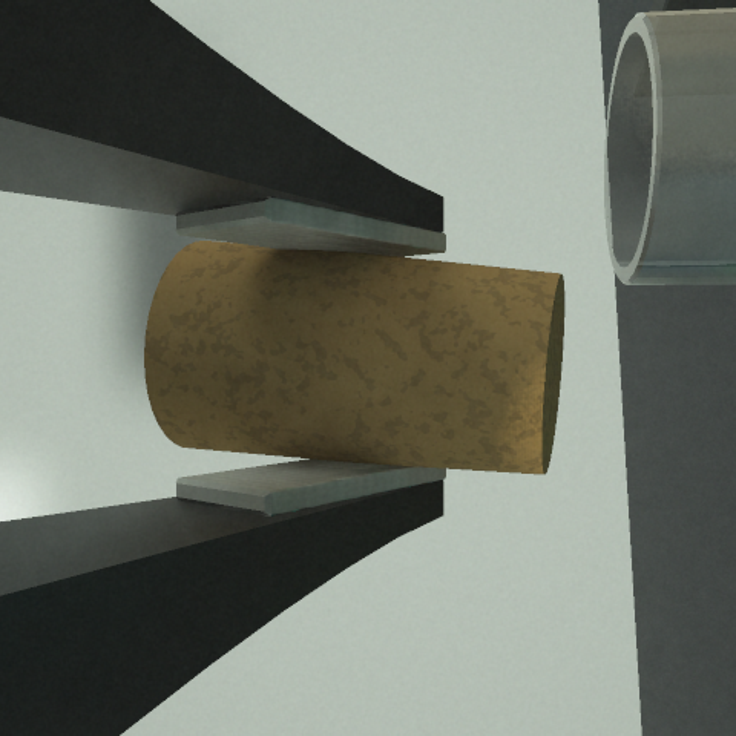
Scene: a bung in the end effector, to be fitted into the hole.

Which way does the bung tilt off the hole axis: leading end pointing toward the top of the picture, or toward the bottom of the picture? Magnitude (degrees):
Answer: 3° down
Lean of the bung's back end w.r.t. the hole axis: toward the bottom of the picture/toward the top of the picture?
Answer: Up
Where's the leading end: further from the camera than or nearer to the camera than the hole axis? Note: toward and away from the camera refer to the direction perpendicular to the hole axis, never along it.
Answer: Nearer
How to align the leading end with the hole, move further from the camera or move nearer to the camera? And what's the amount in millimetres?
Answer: 5.0 mm further
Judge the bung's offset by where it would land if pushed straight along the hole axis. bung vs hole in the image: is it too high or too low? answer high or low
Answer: low
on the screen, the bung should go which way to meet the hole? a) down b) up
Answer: b
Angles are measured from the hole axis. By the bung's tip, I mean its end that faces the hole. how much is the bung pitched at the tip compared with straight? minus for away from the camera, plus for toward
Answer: +11°
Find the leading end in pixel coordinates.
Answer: [554, 374]
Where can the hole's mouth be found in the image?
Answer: [626, 153]
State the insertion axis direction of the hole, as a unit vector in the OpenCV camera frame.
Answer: [0.99, 0.00, -0.11]
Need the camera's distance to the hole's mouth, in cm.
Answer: 9.9 cm
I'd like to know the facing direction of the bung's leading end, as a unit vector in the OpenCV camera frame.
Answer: [0.95, 0.08, -0.30]
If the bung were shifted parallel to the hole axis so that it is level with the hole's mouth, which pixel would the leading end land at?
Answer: [630, 374]
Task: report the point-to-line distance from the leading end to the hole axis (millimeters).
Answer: 24.8
